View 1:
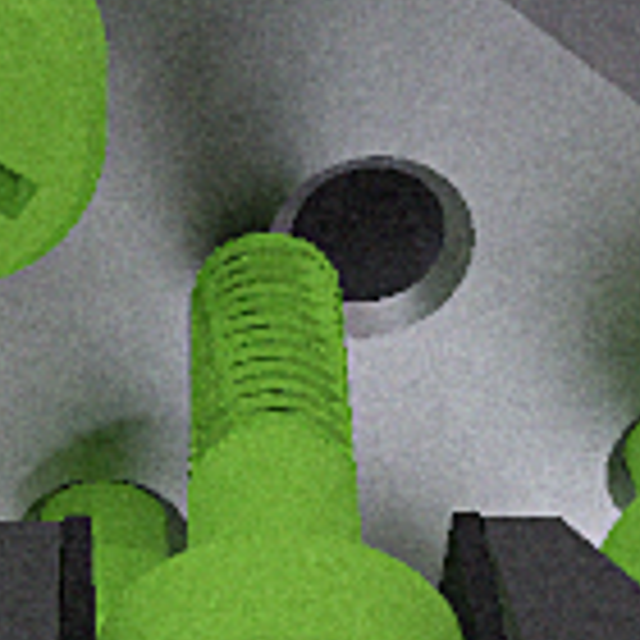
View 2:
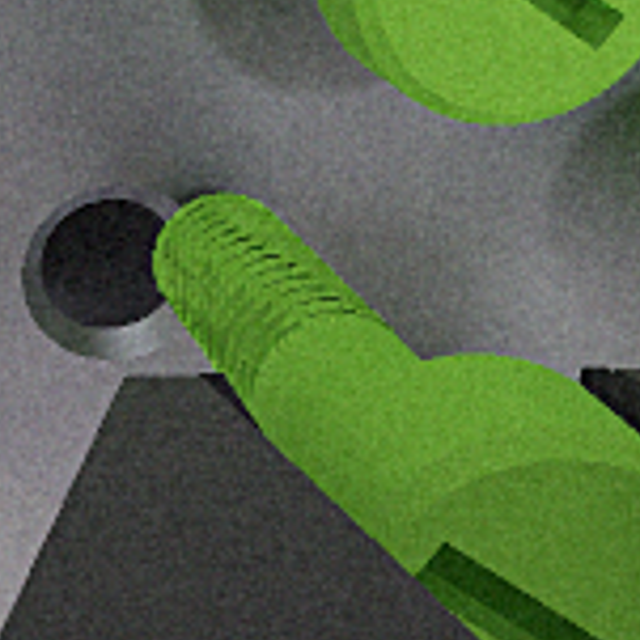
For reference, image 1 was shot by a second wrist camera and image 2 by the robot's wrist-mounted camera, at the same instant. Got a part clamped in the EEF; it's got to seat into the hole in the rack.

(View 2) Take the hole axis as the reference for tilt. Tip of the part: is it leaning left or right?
Left.

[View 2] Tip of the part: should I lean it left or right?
Right.

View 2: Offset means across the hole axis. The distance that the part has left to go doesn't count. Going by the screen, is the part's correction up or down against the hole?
The correction is down on the screen.
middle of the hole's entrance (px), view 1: (370, 251)
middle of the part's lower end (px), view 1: (266, 295)
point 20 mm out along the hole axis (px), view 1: (398, 411)
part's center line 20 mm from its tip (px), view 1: (271, 459)
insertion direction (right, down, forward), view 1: [-0.02, -0.74, 0.67]
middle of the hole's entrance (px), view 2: (115, 273)
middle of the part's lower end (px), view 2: (218, 255)
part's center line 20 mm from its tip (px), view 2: (313, 367)
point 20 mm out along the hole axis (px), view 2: (179, 385)
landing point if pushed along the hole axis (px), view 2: (210, 245)
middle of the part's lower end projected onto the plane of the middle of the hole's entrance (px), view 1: (264, 279)

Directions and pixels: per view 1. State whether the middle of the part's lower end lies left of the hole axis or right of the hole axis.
left

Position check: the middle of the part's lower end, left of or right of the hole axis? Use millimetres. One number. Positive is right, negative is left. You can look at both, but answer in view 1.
-8.5
